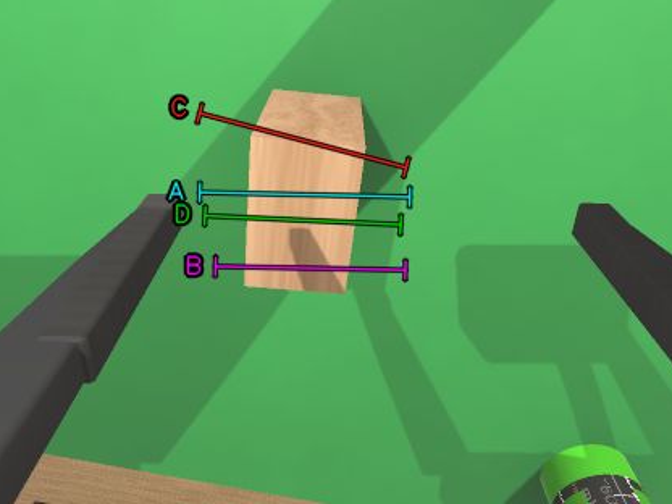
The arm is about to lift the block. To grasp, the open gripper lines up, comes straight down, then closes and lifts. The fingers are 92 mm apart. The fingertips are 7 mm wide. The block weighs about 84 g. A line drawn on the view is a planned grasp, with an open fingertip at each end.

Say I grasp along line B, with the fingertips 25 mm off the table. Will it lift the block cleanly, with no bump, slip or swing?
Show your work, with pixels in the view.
Open fingertips: [215, 266] and [405, 270]
Way in: clear.
Between the pads: nothing. They close 5 mm to the side of it.
Answer: No.
